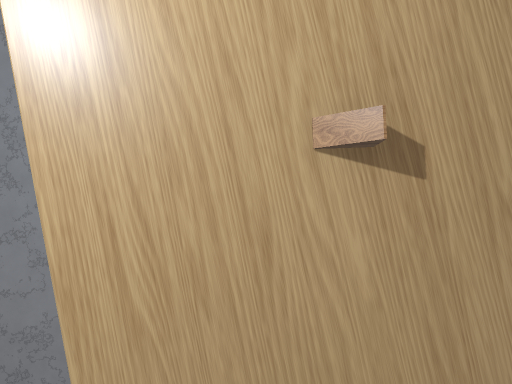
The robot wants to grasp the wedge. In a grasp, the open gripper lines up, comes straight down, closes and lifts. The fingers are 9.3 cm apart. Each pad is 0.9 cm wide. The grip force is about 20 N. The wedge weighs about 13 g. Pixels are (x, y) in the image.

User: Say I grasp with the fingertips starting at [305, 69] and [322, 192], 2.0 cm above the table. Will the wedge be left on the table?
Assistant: Yes
